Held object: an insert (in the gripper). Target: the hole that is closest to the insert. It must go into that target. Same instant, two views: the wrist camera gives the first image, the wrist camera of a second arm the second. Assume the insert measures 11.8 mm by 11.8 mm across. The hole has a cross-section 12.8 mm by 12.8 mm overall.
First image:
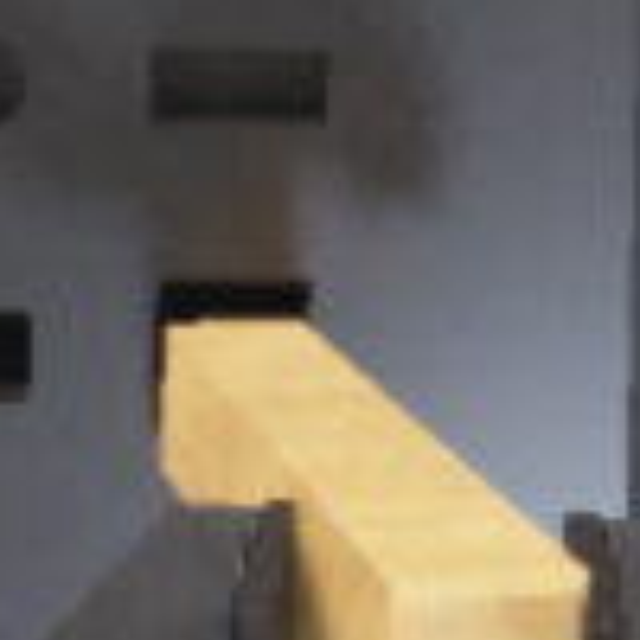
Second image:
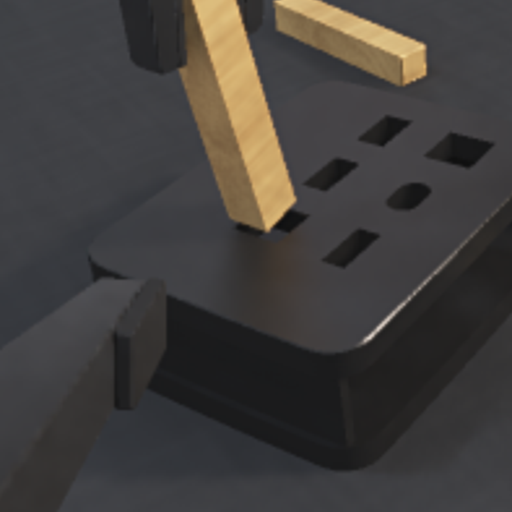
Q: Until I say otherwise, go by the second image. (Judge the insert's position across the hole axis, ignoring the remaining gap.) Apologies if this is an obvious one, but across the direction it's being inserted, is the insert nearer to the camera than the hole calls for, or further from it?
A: further

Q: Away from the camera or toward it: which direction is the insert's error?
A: Away from the camera.

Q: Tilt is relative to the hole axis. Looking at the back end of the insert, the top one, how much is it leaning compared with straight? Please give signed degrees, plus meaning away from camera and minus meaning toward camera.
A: -8°

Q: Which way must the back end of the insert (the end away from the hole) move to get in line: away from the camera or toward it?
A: Away from the camera

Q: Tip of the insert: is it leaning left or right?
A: Right.

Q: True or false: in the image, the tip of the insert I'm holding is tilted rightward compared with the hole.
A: True

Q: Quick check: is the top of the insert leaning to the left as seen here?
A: Yes.

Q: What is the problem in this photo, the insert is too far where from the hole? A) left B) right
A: A

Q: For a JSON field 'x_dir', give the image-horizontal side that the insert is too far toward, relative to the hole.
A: left

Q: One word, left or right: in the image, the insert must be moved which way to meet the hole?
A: right
